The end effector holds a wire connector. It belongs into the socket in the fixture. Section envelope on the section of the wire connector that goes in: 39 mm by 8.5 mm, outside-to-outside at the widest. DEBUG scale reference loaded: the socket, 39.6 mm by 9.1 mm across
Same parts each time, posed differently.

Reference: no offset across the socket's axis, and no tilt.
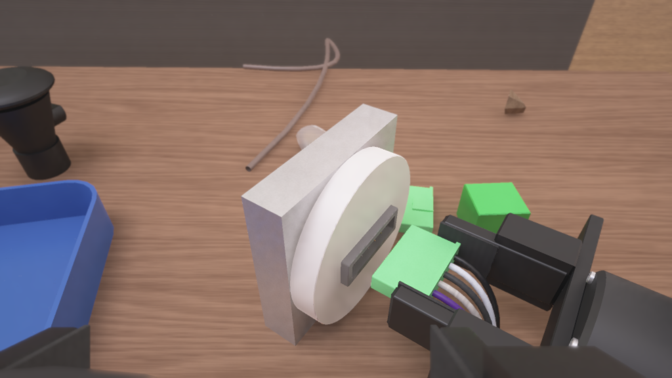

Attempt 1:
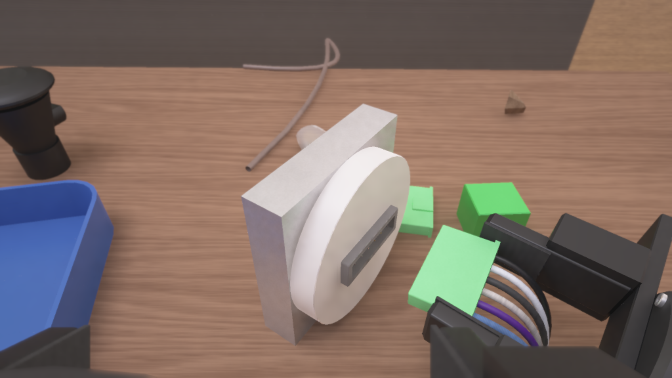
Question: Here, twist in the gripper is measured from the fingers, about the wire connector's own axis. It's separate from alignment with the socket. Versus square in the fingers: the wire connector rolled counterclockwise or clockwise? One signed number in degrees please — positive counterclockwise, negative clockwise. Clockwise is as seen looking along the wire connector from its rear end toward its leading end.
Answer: 0
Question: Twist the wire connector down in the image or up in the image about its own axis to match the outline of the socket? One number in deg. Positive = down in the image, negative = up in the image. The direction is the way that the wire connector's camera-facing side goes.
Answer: -8
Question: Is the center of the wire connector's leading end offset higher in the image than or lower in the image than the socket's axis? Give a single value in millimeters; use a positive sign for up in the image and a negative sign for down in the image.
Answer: 3.4
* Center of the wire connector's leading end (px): (426, 262)

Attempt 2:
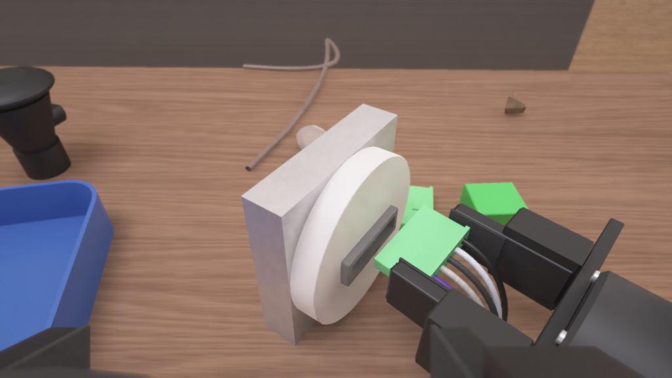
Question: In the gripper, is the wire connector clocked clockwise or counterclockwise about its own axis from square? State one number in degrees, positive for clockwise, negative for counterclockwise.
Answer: -12
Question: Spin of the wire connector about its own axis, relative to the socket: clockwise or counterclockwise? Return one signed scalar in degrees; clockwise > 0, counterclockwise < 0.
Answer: -12
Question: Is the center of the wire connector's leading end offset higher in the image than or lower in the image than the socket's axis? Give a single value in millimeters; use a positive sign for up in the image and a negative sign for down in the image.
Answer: 9.8
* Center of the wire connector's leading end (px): (399, 235)

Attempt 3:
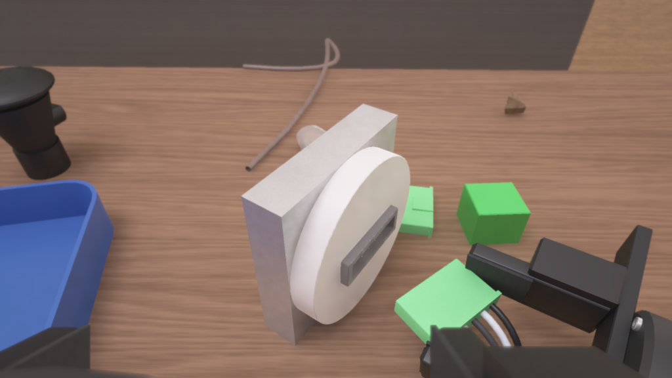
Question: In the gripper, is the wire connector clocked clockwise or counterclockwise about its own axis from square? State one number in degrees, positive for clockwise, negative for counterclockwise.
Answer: 14
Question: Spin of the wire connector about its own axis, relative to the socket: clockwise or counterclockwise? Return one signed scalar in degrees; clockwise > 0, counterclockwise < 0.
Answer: -1
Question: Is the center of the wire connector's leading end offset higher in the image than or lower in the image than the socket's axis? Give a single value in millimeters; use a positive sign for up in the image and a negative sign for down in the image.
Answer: -5.1
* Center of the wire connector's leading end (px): (426, 283)

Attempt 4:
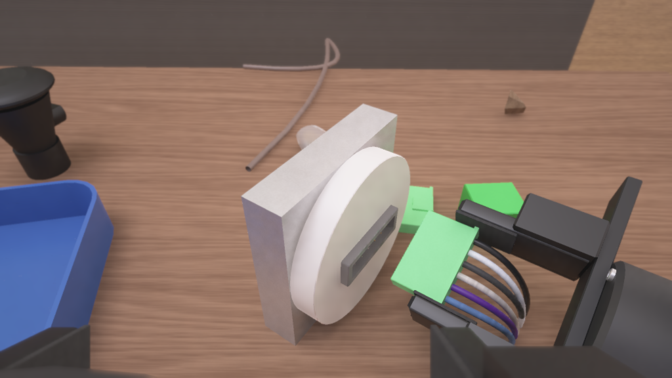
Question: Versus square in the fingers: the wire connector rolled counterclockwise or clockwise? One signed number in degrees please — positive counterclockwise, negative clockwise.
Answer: 0
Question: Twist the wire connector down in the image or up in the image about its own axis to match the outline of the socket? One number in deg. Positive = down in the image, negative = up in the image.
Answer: -24
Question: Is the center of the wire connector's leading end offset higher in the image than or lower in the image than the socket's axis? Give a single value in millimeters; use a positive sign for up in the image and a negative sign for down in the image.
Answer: 7.2
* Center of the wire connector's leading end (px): (411, 246)

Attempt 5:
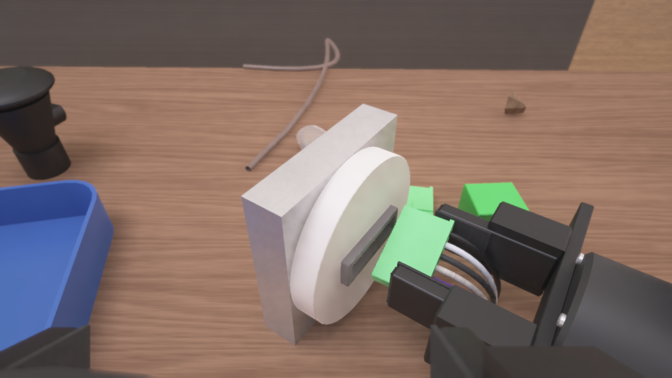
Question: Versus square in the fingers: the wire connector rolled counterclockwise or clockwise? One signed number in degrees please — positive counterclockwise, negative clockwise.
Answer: 24
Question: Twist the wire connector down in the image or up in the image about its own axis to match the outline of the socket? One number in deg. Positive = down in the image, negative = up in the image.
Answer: -23
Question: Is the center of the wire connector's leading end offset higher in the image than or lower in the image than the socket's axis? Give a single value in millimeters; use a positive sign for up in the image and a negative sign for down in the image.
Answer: 4.8
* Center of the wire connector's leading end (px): (389, 241)

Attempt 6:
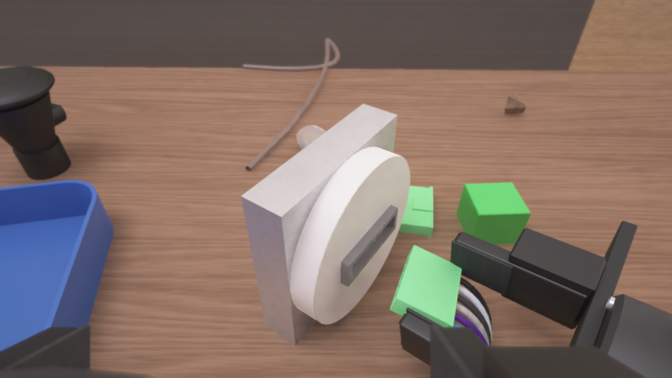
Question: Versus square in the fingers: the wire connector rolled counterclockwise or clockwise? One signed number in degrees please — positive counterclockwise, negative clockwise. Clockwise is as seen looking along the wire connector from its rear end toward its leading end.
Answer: -23
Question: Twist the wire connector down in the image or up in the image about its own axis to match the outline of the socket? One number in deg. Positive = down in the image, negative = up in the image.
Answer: 12
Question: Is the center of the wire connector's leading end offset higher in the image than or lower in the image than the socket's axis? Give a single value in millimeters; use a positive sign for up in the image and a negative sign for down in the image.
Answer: -6.3
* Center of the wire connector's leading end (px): (402, 274)

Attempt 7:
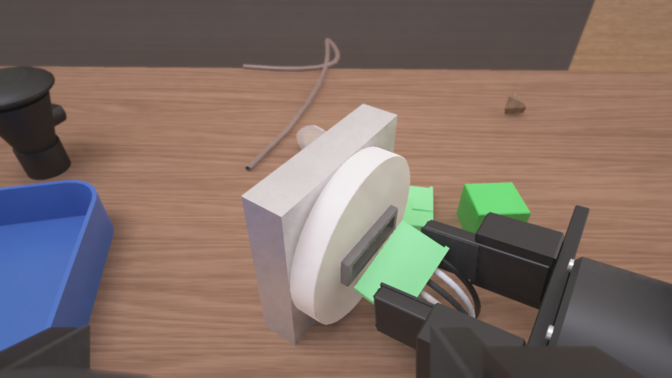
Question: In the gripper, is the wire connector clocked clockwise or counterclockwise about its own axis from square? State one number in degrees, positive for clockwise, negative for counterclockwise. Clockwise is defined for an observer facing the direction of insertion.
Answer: -26
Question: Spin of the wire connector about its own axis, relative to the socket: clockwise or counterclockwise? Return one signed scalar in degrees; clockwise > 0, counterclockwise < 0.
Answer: -26
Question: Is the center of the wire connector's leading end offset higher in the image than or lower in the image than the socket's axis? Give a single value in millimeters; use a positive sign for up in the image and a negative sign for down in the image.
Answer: -3.0
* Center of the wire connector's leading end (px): (378, 254)
